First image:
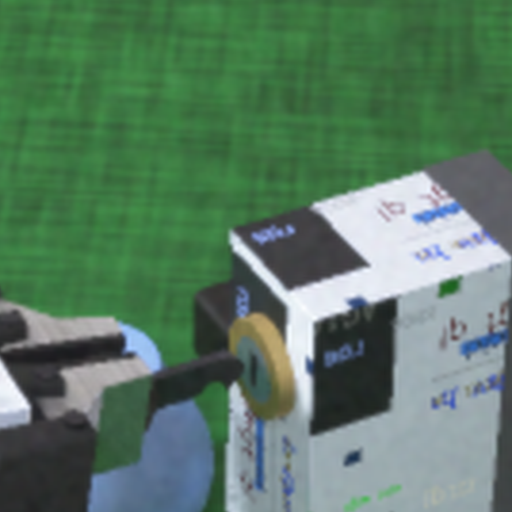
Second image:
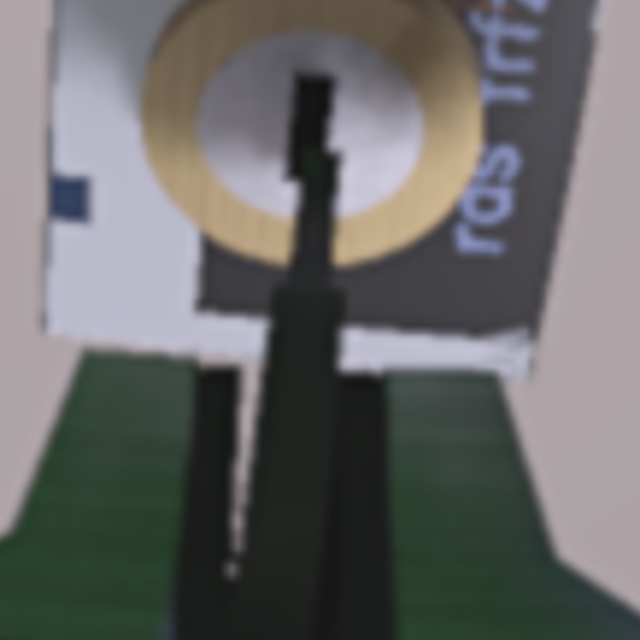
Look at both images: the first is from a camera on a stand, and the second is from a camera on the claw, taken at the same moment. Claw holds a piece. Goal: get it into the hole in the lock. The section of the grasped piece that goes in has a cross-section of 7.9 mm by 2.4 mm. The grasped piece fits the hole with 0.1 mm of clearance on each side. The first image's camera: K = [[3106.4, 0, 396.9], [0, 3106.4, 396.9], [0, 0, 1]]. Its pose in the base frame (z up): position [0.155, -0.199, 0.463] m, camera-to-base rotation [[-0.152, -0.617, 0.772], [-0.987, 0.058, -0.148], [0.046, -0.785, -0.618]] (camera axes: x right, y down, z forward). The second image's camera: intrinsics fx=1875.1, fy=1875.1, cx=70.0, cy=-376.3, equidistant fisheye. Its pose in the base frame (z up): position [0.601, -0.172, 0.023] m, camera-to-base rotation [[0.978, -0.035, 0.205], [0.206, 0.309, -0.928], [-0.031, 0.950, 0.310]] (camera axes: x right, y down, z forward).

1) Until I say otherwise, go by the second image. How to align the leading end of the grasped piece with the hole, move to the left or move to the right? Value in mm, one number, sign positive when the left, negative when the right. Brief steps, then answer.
Tip at (320, 171), hole at (310, 128)
Gap along the axis ≈ 2.4 mm
Pushed straight in, it lands at (322, 149)
Its miss has a component of 14.4 px to the right
Scale that way ≈ 16.24 px/mm
Offset = 14.4 / 16.24 = 0.9 mm
Answer: 0.9
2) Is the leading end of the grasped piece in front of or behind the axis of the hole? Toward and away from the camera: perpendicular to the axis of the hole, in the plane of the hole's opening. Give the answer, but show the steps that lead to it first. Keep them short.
The second image: tip at (320, 171), hole at (310, 128)
The first image: tip at (241, 364), hole at (253, 369)
Let g be the gap along the axis, d the offset away from the second image's camera, and s the offset to the right in the second image
s ≈ 0.9 mm
In the second image it looks 2.5 mm out along the axis: 0.54 g + 0.84 d - 0.01 s = 2.5
In the first image it looks 2.1 mm out along the axis: 0.92 g - 0.25 d + 0.29 s = 2.1
Solving: g = 2.4 mm, d = 1.4 mm
Answer: behind
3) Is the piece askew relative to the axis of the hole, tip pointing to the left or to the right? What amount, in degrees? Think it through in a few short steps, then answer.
Tip at (320, 171)
30 mm back along its center line: (282, 517)
If it were straight, that would be at (282, 517)
The difference has a component of 0.0 px to the right
At about 21.13 px/mm, that's 0.0 / 21.13 = 0.0 mm
Its tail end leans asin(0.0 / 30) = 0° that way
Answer: 0°
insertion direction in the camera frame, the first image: [0.86, -0.28, 0.42]
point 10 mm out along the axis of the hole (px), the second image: (299, 222)
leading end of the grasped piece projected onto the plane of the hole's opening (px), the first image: (251, 361)
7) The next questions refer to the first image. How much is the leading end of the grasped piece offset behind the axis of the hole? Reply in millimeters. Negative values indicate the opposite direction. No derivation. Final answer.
-0.3
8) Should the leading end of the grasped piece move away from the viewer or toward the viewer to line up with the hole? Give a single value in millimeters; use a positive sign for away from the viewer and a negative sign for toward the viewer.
0.3
